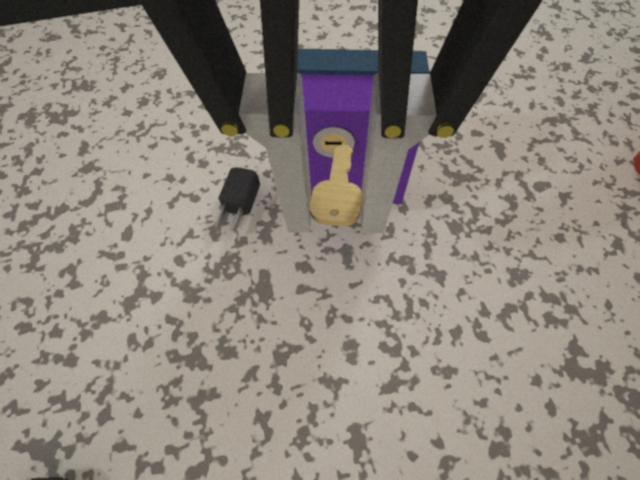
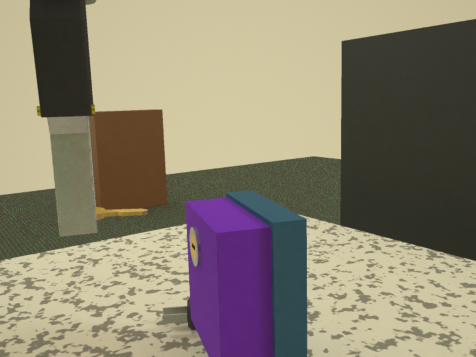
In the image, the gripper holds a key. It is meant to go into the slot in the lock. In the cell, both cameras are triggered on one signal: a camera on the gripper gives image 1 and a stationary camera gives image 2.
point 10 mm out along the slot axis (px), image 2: [176, 248]
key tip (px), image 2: [147, 211]
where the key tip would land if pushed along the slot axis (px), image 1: [345, 107]
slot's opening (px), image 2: [193, 246]
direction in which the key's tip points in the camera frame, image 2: [0.98, -0.02, 0.17]

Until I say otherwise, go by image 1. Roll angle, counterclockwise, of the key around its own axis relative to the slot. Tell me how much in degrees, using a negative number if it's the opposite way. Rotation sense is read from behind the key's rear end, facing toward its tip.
1
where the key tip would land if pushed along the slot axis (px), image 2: [193, 207]

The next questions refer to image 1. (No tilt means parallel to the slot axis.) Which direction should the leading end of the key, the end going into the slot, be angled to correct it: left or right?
left

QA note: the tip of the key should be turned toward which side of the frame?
Left
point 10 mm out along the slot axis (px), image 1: [333, 156]

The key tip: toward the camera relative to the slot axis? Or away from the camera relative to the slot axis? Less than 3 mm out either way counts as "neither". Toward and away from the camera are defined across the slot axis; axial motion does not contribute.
toward

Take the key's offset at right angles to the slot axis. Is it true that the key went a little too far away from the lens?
No
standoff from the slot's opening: 26.0 mm
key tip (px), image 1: [345, 146]
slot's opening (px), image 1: [333, 143]
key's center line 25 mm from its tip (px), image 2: [100, 213]

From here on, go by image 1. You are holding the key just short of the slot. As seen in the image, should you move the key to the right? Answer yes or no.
No

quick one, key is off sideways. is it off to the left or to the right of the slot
to the right
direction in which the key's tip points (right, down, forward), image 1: [0.14, -0.85, 0.51]

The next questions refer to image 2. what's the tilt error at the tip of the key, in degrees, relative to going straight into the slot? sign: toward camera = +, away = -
+6°
